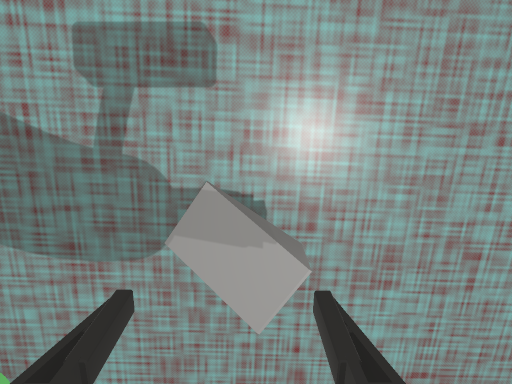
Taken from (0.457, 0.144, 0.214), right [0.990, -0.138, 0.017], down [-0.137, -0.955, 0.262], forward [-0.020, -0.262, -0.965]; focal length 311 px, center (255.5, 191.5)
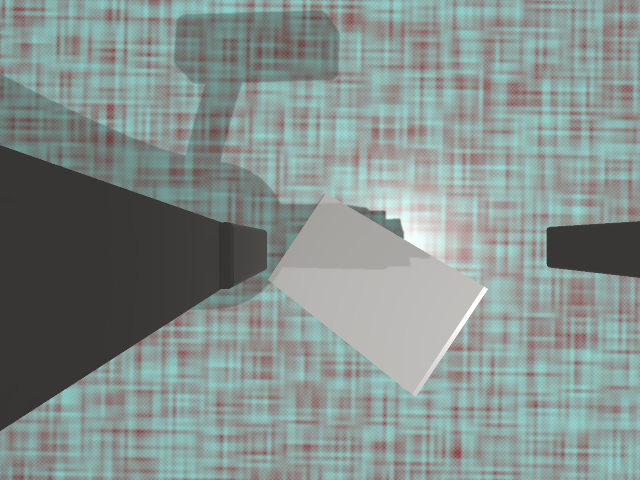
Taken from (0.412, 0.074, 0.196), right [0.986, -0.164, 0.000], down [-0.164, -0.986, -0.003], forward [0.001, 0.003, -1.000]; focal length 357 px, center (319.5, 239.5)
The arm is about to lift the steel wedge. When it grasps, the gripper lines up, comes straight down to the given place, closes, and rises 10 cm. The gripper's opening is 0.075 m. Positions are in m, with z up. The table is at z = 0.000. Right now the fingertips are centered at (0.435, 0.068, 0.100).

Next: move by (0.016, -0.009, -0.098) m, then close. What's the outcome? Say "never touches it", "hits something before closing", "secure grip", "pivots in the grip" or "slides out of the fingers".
hits something before closing

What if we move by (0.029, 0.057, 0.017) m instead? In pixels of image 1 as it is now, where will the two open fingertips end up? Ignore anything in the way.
(161, 162) and (397, 166)
